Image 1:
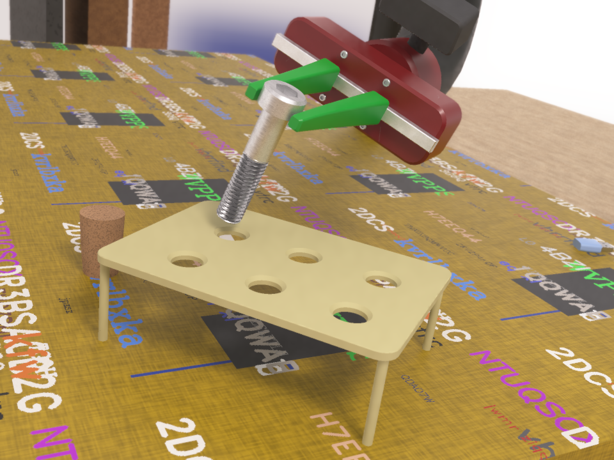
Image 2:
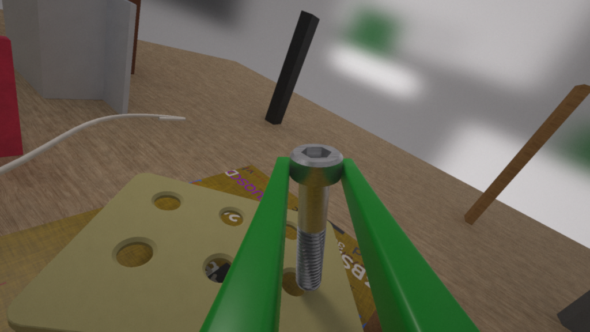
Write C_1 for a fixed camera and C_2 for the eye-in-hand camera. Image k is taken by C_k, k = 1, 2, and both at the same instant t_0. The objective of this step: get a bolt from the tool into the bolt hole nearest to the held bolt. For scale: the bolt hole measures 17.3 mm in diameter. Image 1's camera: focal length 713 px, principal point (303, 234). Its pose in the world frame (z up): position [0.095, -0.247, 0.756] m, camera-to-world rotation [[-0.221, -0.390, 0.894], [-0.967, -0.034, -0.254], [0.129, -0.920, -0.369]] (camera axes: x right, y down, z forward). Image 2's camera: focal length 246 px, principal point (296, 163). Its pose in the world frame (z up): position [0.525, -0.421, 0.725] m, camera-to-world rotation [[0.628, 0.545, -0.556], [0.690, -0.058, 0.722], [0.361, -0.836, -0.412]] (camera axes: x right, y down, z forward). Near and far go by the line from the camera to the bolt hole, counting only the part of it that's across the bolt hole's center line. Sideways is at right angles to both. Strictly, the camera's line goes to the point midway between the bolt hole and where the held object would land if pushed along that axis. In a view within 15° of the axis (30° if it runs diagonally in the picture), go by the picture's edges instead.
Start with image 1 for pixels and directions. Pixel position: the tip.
(228, 216)
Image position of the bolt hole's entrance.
(232, 233)
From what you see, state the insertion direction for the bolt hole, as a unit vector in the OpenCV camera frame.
[-0.13, 0.92, 0.37]
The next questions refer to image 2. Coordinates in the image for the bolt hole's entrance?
(294, 281)
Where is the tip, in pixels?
(308, 280)
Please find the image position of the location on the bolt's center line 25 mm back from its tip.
(310, 250)
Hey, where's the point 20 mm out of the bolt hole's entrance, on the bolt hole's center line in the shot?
(306, 260)
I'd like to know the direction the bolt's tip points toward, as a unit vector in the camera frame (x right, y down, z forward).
[-0.02, 0.90, 0.44]
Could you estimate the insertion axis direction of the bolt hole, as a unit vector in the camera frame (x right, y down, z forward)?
[-0.36, 0.84, 0.41]
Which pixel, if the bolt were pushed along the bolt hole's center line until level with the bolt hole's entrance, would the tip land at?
(303, 288)
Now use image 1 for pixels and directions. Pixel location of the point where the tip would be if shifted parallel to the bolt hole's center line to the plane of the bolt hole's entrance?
(227, 229)
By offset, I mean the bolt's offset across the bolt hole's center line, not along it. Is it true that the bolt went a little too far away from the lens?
Yes
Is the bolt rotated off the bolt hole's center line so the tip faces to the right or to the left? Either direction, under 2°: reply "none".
left
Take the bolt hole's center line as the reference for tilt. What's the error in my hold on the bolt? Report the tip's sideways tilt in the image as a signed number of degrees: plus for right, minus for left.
-17°
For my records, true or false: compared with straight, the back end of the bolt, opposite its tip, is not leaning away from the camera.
True
